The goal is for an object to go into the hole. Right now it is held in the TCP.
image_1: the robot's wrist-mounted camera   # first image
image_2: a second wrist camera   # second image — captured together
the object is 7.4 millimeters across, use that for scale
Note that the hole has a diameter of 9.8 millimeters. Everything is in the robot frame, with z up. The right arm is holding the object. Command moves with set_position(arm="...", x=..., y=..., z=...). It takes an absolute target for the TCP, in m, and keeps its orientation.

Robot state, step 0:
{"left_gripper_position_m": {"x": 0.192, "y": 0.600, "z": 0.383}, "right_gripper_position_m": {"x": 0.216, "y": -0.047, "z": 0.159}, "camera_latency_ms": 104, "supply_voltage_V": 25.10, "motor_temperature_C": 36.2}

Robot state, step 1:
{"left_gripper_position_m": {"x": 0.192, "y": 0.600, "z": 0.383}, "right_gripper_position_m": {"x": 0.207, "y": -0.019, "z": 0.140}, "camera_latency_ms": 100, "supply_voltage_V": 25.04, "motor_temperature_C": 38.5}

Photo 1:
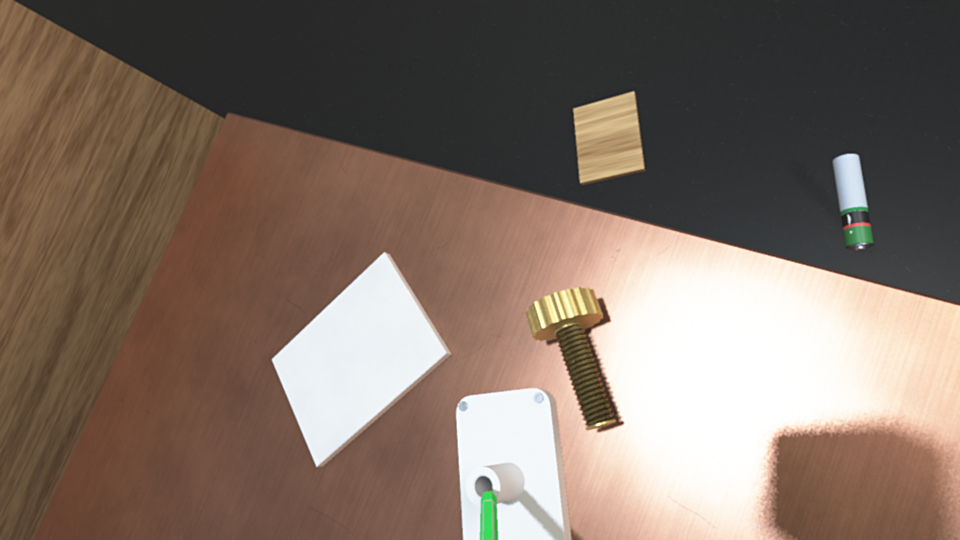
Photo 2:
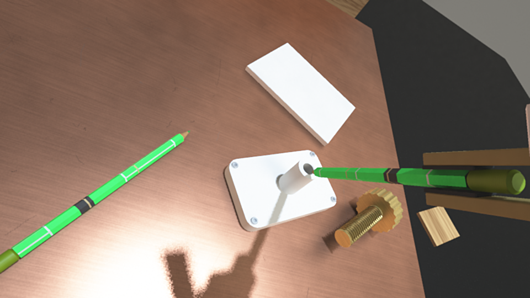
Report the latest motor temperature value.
38.5 C
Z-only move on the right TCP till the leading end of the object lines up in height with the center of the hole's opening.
set_position(arm="right", x=0.207, y=-0.019, z=0.138)
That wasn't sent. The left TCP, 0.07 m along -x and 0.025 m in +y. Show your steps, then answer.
Now at {"x": 0.192, "y": 0.600, "z": 0.383}
Move by {"x": -0.070, "y": 0.025, "z": 0.000}
x: 0.192 - 0.070 = 0.122
y: 0.600 + 0.025 = 0.625
z: 0.383 + 0.000 = 0.383
Answer: set_position(arm="left", x=0.122, y=0.625, z=0.383)
